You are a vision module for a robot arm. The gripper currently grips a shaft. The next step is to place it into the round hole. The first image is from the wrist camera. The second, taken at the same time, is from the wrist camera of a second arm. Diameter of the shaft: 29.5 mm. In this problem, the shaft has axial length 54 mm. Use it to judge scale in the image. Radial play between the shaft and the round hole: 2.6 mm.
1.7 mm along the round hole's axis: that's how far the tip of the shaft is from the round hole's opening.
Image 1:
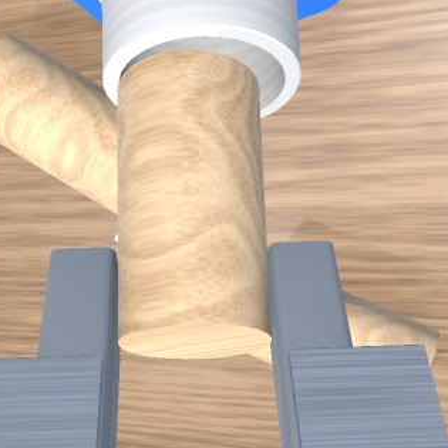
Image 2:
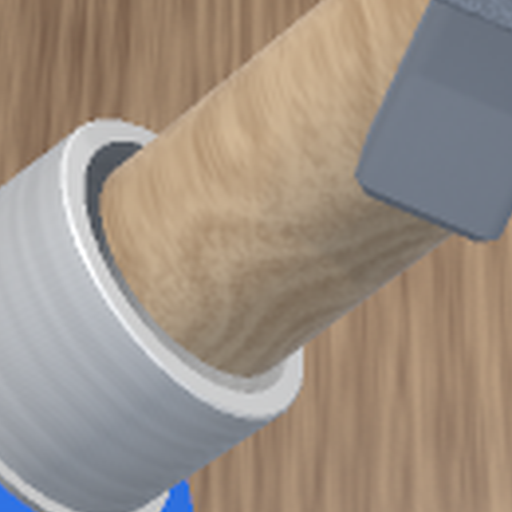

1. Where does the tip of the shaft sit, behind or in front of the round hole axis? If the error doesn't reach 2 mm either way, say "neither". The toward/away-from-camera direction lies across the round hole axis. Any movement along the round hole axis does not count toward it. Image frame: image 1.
neither
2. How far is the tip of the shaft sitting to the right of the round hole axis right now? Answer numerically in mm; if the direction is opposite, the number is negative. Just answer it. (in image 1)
-3
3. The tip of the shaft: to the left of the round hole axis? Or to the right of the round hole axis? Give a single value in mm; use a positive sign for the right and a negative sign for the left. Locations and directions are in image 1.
-3
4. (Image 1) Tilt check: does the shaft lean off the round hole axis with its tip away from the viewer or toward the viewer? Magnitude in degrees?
Away, 2°
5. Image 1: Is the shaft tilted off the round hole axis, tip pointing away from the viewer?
Yes
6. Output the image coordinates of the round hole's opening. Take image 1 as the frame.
(202, 85)
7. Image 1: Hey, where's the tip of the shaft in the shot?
(188, 93)
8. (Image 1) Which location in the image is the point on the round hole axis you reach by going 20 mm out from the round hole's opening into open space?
(205, 175)
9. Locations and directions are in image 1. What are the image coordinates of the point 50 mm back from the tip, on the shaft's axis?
(194, 323)
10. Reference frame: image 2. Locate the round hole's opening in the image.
(188, 265)
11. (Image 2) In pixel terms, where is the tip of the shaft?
(193, 269)
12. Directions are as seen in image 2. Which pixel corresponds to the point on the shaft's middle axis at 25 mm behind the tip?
(348, 149)
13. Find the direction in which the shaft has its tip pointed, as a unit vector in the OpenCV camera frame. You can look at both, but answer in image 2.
[-0.71, 0.55, 0.45]
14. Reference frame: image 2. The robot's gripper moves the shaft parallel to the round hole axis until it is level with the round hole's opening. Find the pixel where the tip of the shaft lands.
(183, 276)
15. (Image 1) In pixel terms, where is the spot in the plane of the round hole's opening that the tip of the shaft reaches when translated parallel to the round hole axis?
(188, 85)
